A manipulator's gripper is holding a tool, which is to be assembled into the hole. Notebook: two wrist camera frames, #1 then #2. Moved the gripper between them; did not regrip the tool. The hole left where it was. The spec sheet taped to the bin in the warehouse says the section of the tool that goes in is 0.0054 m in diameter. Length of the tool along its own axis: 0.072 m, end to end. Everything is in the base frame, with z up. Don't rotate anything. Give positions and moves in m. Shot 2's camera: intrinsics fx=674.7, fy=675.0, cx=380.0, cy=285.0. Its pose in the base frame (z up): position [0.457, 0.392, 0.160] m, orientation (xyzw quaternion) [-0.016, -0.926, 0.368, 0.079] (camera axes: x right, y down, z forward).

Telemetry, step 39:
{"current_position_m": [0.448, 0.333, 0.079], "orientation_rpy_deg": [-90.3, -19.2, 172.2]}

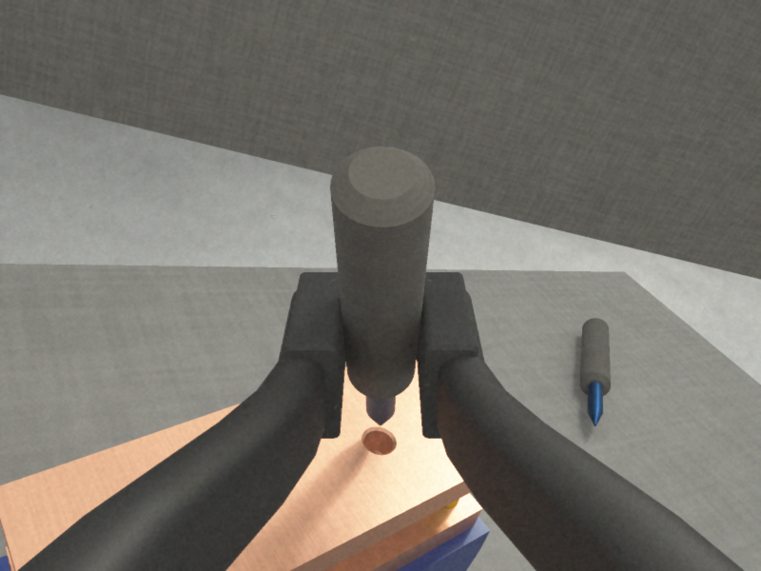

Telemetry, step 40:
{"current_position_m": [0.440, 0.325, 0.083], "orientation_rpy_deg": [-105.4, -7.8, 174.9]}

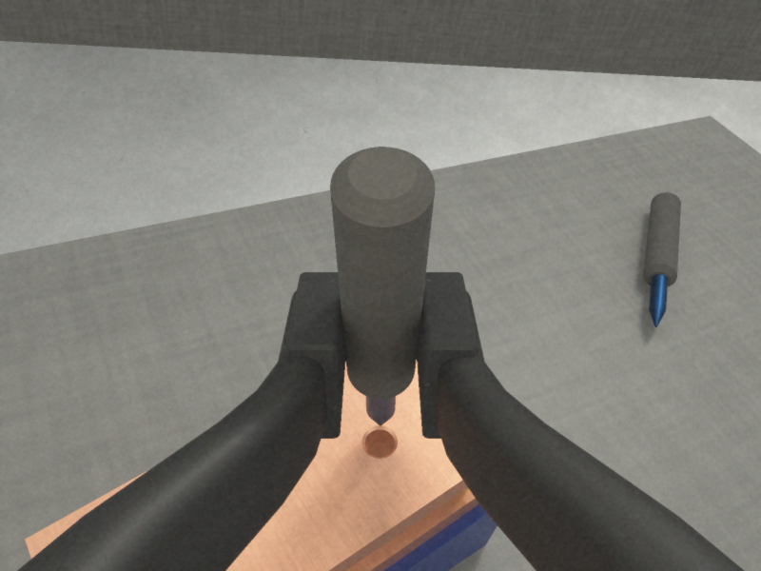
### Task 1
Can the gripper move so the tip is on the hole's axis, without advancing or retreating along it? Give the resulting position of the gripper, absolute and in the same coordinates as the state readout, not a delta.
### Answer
[0.440, 0.328, 0.083]
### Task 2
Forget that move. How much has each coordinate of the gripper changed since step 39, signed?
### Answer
[-0.008, -0.008, 0.004]
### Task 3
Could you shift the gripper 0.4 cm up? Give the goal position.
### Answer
[0.440, 0.325, 0.087]
